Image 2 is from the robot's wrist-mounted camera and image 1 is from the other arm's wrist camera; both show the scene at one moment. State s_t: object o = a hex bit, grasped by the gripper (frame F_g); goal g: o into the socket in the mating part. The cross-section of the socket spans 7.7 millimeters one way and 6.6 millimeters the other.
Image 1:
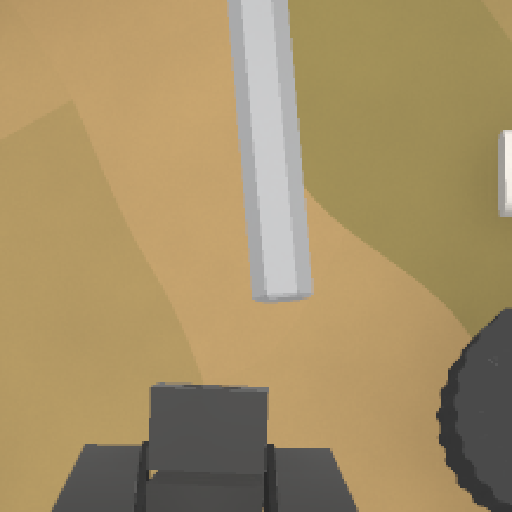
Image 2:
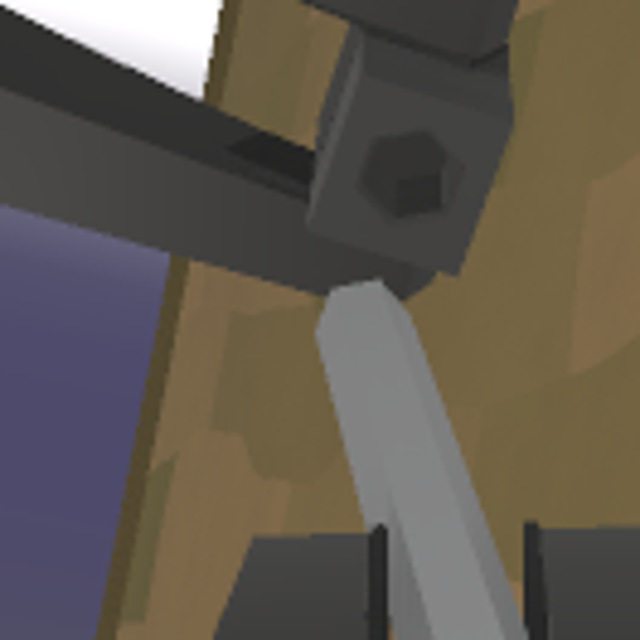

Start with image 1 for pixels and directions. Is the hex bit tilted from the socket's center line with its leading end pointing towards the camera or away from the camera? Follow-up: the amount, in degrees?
Towards, 5°

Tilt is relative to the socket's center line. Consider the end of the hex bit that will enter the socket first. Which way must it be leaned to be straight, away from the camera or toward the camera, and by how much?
Away from the camera, 5°

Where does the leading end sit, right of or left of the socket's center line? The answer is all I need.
Right

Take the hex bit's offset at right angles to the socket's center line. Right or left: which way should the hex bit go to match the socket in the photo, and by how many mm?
Left, 8.1 mm

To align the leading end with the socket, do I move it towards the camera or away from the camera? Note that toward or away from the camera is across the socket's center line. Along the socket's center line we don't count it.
Away

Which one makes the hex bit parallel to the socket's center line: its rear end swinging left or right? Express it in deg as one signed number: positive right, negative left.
+7

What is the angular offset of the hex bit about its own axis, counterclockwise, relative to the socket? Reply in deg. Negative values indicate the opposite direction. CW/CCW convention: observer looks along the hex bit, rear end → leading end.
-3
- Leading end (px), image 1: (283, 299)
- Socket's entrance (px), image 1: (211, 386)
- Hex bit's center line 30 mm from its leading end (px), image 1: (261, 52)
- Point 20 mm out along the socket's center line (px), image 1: (218, 220)
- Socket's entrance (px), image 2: (410, 177)
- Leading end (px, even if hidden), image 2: (361, 321)
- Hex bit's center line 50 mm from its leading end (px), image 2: (446, 588)
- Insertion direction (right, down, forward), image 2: [-0.03, -0.45, 0.89]
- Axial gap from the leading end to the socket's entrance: 10.8 mm
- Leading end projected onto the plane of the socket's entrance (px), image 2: (364, 265)
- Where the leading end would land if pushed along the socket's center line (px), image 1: (279, 390)
